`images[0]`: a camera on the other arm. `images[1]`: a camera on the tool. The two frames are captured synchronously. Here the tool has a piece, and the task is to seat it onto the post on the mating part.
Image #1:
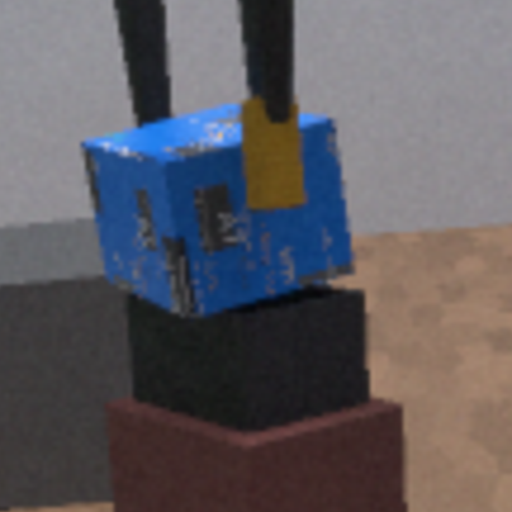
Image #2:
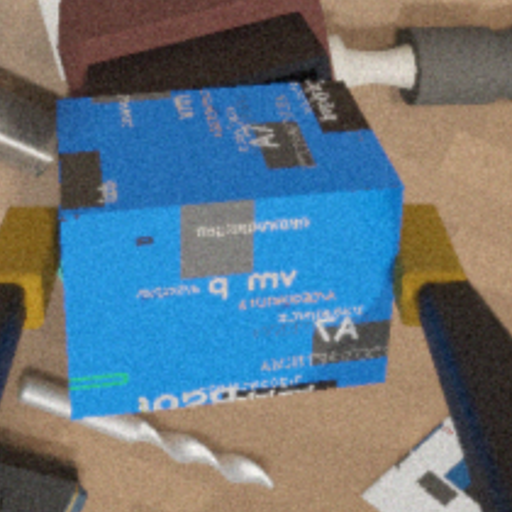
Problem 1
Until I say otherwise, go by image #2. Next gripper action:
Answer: Tilt the piece's back end 7 deg nearer to the camera, pivoting on its leading end. Roll it 12 deg anticlockwise, as seen from its back end. Move the piece 4.3 mm to the right. Then push it straight on.
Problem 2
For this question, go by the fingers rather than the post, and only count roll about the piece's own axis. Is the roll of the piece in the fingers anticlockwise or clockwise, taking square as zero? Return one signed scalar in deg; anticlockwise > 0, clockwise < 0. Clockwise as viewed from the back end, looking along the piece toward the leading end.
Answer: -1
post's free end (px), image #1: (241, 293)
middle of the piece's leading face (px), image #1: (224, 277)
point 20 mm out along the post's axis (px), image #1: (234, 179)
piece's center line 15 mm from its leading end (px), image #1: (211, 195)
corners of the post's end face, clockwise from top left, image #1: (125, 295), (240, 271), (365, 290), (242, 318)
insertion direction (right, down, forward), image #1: [0.11, 0.95, 0.29]
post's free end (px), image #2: (227, 162)
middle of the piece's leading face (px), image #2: (202, 180)
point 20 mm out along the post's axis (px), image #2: (250, 234)
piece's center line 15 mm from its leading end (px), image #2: (219, 245)
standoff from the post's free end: 2.4 mm
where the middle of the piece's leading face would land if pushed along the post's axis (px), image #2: (200, 172)
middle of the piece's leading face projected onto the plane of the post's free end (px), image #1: (225, 290)
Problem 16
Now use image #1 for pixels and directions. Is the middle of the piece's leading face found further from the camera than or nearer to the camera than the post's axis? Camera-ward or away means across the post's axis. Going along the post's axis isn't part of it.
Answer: further
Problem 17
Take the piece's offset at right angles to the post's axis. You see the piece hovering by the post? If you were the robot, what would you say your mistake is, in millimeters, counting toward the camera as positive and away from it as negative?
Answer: -3.3 mm
